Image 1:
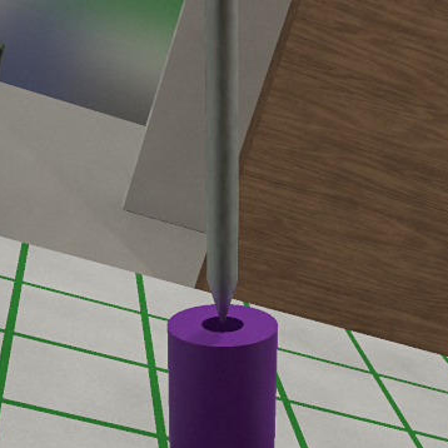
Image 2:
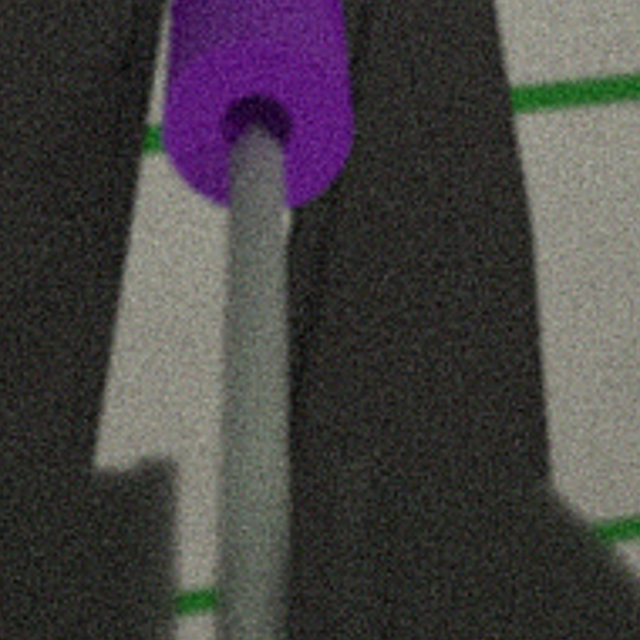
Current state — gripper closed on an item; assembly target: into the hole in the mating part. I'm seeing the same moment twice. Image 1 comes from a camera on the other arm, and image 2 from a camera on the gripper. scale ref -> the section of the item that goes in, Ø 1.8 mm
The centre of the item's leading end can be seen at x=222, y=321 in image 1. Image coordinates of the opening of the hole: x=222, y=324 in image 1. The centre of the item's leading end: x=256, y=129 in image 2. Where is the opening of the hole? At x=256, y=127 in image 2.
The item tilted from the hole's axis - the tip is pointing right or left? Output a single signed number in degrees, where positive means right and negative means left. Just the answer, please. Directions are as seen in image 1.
1
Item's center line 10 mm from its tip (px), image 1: x=222, y=158
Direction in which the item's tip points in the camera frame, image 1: [0.00, 0.93, 0.38]
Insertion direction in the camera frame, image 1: [-0.01, 0.93, 0.38]
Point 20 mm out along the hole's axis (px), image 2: x=260, y=413
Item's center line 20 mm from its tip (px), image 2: x=253, y=416
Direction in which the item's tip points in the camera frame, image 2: [-0.03, -0.37, 0.93]
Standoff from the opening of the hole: 0 mm
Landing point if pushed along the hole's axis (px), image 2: x=256, y=127
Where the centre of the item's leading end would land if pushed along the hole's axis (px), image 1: x=222, y=324
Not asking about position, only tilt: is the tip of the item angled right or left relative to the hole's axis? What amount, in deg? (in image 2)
1 deg right
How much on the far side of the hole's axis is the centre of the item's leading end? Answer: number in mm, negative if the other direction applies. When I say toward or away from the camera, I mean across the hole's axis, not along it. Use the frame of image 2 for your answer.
0
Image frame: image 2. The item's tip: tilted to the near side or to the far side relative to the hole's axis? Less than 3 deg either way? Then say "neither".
neither
